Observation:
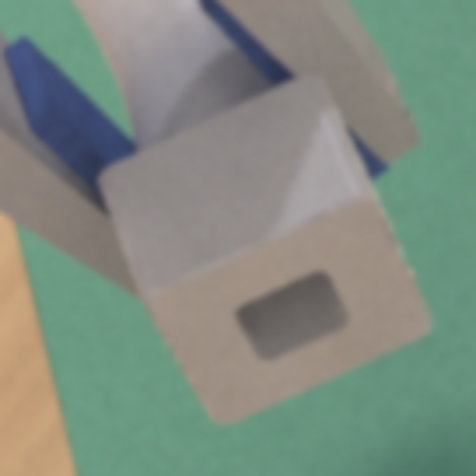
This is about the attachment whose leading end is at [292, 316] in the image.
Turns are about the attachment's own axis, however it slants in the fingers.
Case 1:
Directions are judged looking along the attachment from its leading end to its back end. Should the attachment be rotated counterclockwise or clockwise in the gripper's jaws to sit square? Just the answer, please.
Counterclockwise
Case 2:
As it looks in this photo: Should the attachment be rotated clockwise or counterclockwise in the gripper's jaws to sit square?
Counterclockwise
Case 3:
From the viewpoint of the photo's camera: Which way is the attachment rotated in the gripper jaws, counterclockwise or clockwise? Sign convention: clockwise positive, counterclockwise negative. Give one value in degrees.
12
